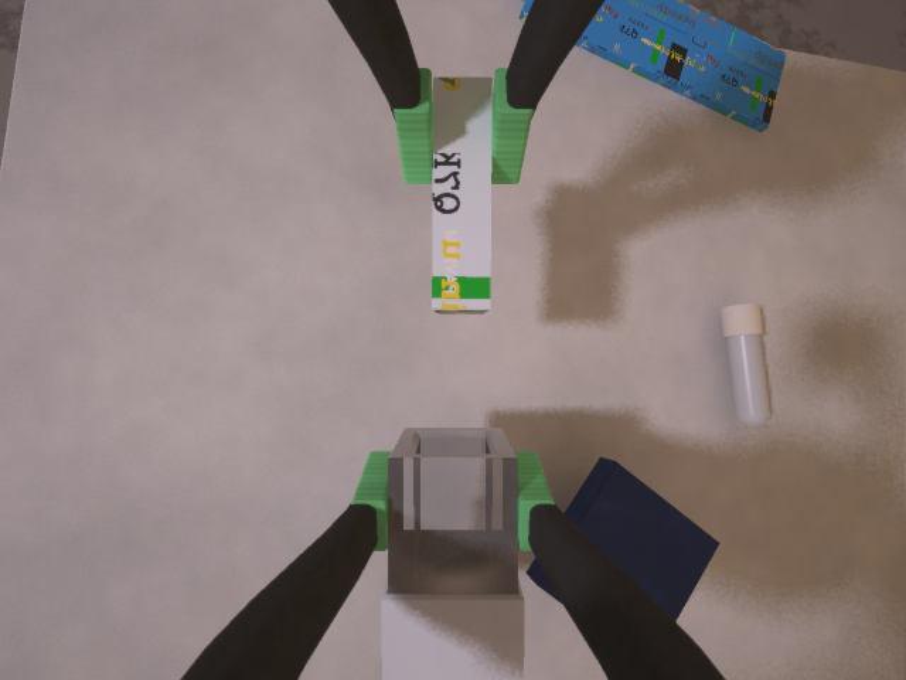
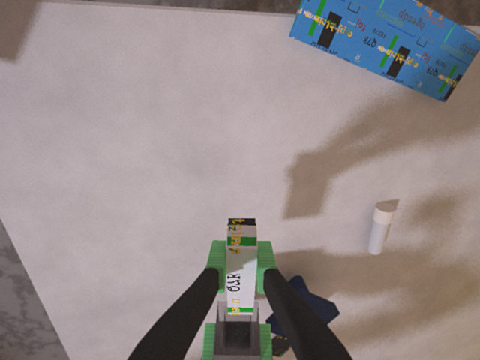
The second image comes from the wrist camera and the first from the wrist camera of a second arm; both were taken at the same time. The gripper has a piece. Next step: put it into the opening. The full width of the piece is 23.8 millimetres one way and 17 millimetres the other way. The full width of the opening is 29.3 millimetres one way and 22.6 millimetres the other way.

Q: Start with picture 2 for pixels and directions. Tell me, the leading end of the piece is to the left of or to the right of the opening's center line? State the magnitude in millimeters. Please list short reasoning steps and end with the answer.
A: Tip at (240, 298), opening at (237, 326)
Gap along the axis ≈ 40.8 mm
Pushed straight in, it lands at (240, 326)
Its miss has a component of 2.9 px to the right
Scale that way ≈ 1.23 px/mm
Offset = 2.9 / 1.23 = 2.4 mm
=> 2.4 mm right
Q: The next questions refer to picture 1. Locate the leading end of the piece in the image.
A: (460, 312)
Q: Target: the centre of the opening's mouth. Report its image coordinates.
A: (452, 440)
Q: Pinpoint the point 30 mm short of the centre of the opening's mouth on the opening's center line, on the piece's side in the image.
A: (452, 346)
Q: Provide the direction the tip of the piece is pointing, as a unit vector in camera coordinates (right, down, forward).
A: [-0.01, 1.00, 0.01]
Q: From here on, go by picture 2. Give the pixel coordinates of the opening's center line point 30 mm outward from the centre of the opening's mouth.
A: (237, 306)
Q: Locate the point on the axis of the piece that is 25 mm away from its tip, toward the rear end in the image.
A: (241, 277)
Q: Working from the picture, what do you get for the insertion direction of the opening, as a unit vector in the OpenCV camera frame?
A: [0.00, 0.82, 0.58]
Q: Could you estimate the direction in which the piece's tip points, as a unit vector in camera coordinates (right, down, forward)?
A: [-0.01, 0.82, 0.57]
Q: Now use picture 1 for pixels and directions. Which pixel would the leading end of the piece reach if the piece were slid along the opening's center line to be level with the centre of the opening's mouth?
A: (460, 441)
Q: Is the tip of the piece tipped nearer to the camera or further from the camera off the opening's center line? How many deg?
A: 0 degrees
